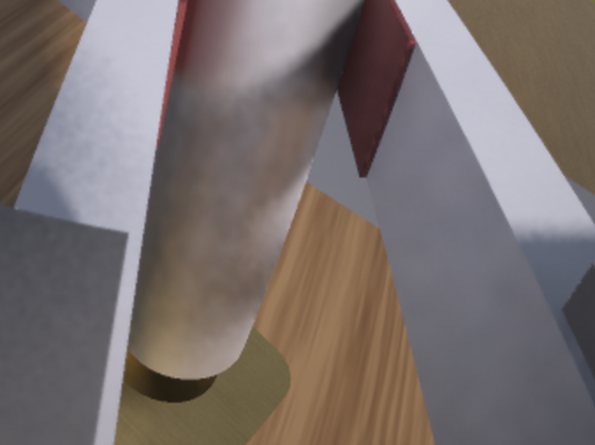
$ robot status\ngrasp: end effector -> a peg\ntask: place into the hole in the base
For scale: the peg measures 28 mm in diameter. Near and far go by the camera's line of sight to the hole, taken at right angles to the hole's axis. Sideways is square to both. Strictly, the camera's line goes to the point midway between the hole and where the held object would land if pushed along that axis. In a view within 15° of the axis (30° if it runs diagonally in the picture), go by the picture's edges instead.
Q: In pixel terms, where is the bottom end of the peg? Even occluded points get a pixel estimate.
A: (181,333)
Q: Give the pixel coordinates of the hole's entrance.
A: (162,344)
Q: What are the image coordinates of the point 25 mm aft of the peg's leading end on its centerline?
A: (201,264)
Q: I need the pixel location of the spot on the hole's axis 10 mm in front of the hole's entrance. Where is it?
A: (183,328)
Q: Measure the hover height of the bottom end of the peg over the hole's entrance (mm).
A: 9.7
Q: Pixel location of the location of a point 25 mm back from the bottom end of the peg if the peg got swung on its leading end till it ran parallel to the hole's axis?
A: (240,285)
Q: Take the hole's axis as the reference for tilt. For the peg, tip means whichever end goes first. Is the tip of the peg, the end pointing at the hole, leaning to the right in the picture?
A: Yes
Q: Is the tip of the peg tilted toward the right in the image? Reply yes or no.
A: yes
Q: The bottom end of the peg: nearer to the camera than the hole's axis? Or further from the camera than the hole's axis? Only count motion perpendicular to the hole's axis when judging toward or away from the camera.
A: nearer
